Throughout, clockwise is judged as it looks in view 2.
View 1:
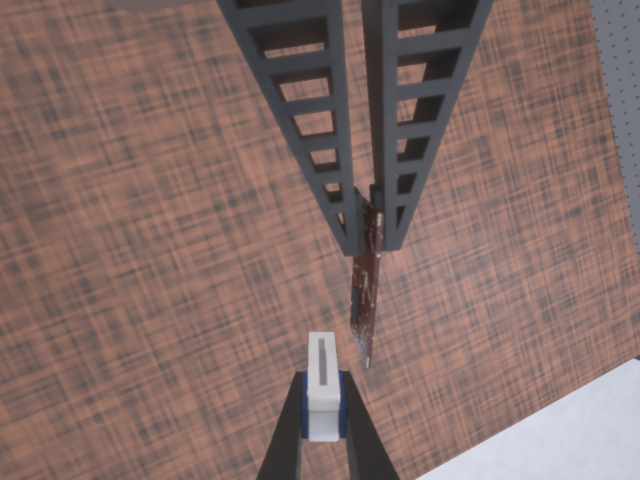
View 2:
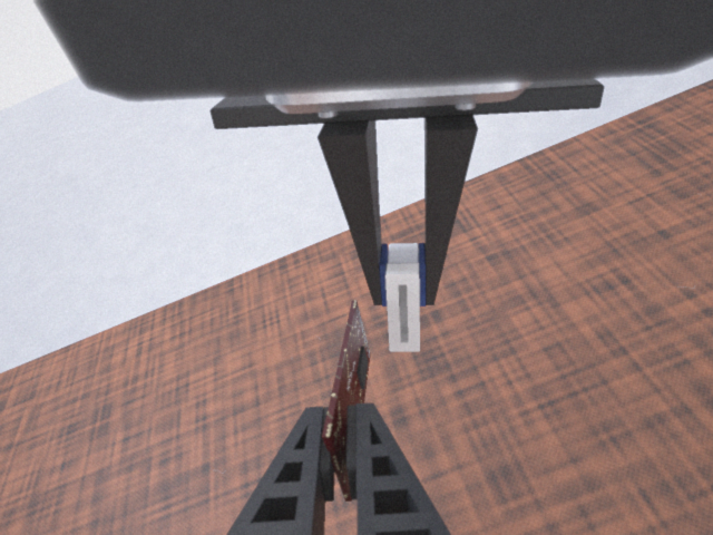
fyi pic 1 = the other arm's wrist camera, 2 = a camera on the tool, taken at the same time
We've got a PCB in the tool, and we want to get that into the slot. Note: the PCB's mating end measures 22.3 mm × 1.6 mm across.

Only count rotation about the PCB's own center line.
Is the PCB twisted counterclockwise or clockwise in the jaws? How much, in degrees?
8° counterclockwise
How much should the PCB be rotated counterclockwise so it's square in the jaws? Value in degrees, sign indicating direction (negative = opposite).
-8
